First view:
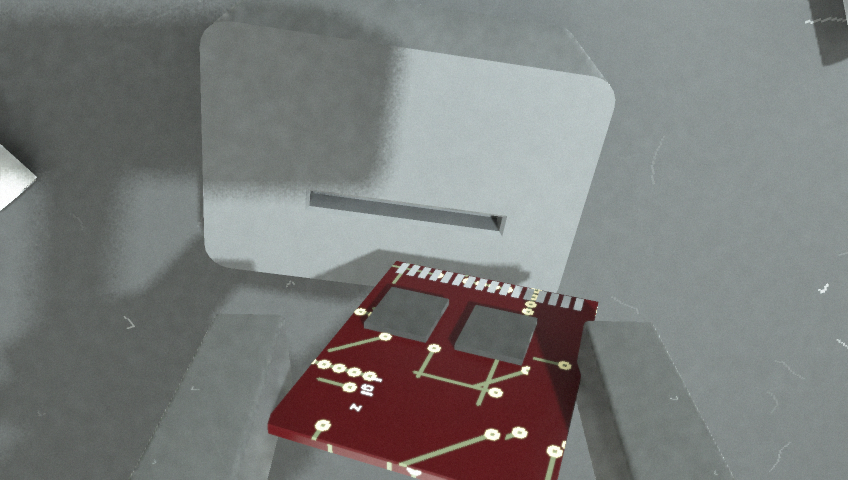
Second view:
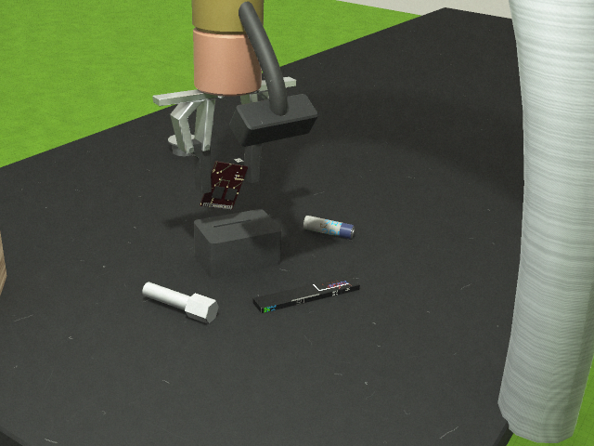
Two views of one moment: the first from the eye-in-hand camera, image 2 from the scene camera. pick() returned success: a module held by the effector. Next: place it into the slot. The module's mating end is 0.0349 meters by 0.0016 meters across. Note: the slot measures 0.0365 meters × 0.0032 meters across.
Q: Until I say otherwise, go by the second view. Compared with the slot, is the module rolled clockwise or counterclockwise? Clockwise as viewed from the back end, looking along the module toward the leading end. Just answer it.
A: Counterclockwise
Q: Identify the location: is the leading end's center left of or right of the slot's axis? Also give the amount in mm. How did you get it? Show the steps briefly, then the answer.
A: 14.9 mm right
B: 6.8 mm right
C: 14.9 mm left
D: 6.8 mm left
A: Leading end at [216, 207], slot at [232, 222]
Gap along the axis ≈ 17.6 mm
Pushed straight in, it lands at [216, 225]
Its miss has a component of 16.4 px left
Scale that way ≈ 1.1 px/mm
Offset = 16.4 / 1.1 = 14.9 mm
=> C
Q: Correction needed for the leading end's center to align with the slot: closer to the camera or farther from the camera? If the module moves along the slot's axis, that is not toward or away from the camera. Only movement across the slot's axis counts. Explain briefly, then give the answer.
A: The second view: leading end at [216, 207], slot at [232, 222]
The first view: leading end at [492, 283], slot at [406, 213]
Let g be the gap along the axis, d the offset away from the second view's camera, and s the offset to the right in the second view
s ≈ -14.9 mm
In the second view it looks 13.6 mm out along the axis: 0.89 g + 0.46 d + 0.01 s = 13.6
In the first view it looks 11.0 mm out along the axis: 0.48 g + 0.79 d - 0.39 s = 11.0
Solving: g = 17.6 mm, d = -4.1 mm
=> Farther
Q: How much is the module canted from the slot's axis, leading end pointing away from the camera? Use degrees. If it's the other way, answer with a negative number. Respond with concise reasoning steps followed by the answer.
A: Leading end at [216, 207]
30 mm back along its center line: [227, 177]
If it were straight, that would be at [216, 177]
The difference has a component of 1.5 px farther from the camera
At about 0.46 px/mm, that's 1.5 / 0.46 = 3.3 mm
Its back end leans asin(3.3 / 30) = 6° that way, so its leading end points closer to the camera
=> -6
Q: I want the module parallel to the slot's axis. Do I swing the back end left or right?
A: Left
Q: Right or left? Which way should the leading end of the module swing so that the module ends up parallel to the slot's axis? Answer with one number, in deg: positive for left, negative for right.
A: -19
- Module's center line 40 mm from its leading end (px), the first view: [407, 447]
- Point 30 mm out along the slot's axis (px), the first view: [400, 309]
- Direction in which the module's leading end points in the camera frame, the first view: [0.34, -0.43, 0.84]
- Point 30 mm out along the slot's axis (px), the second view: [232, 193]
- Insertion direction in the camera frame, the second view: [-0.05, 0.89, 0.46]
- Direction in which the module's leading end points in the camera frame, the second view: [-0.36, 0.88, 0.30]
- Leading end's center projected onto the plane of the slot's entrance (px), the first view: [485, 231]
